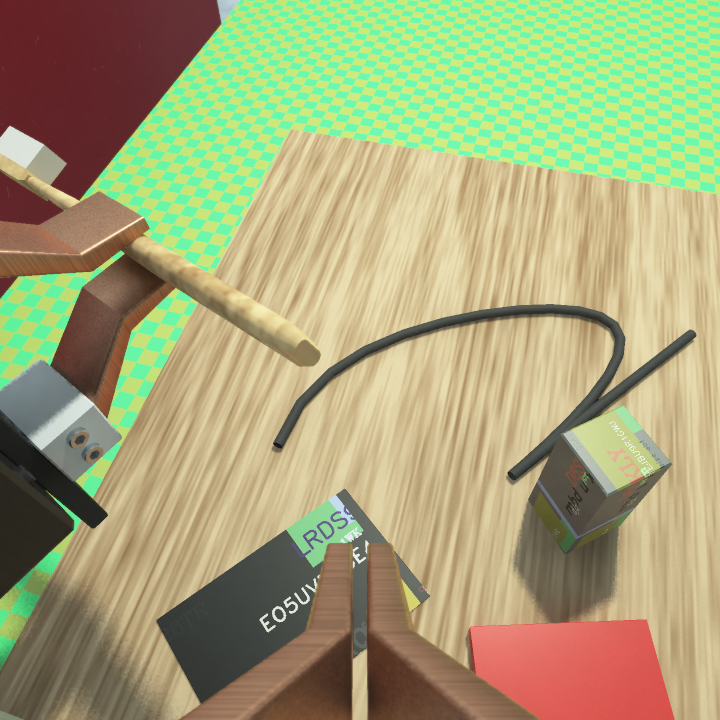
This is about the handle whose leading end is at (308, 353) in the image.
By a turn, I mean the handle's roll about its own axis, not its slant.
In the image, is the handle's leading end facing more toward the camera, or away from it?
Toward
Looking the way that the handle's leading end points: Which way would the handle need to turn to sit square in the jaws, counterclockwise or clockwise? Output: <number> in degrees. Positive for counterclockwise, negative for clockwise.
19
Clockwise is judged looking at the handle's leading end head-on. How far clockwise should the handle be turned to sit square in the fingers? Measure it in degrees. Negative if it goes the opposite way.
19
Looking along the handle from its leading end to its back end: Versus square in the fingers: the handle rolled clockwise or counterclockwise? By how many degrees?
19 degrees counterclockwise
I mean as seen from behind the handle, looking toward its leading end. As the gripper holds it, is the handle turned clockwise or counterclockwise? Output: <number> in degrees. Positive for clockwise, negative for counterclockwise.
19
